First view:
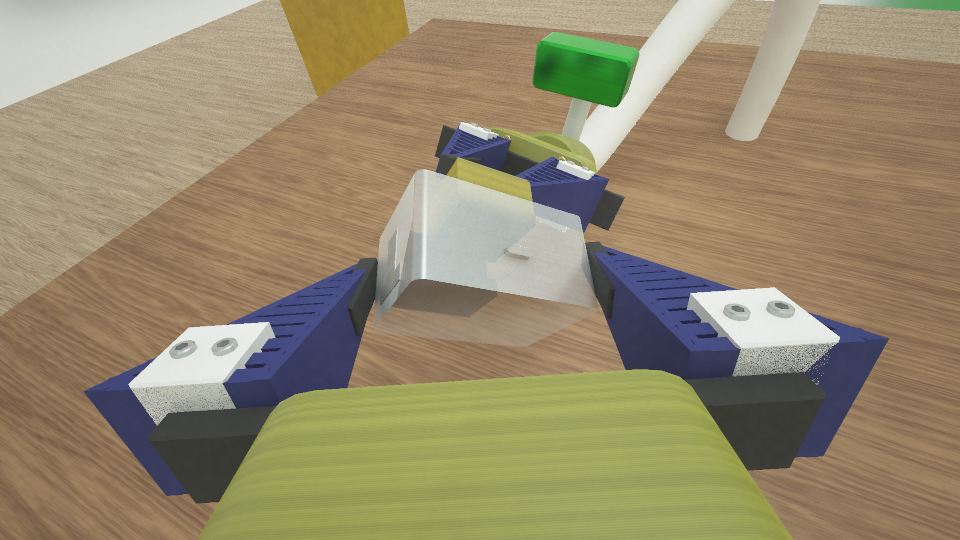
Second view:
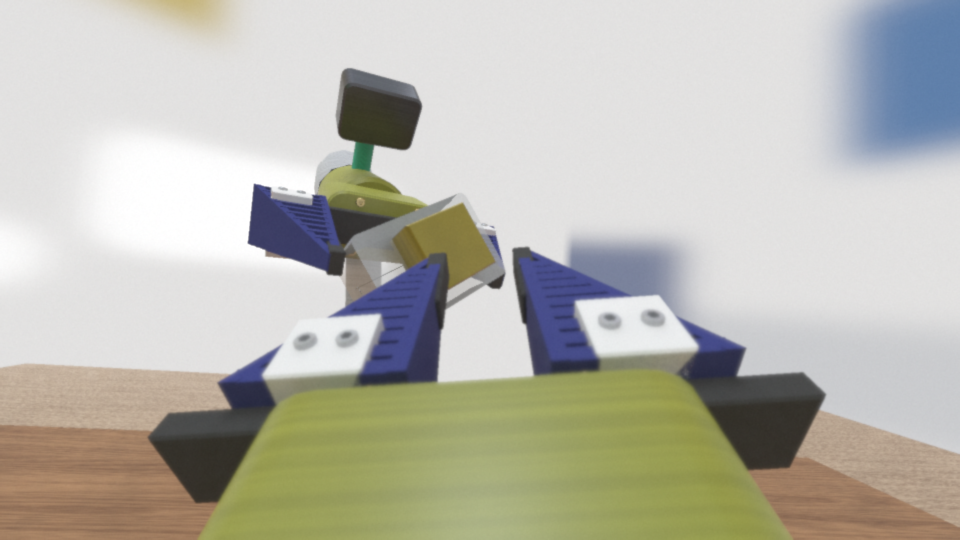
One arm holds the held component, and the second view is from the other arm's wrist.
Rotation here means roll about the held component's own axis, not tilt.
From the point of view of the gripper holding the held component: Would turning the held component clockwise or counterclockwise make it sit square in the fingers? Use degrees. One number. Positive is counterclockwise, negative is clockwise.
31

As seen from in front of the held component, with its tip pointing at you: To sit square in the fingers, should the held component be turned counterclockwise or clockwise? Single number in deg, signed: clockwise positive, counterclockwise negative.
31
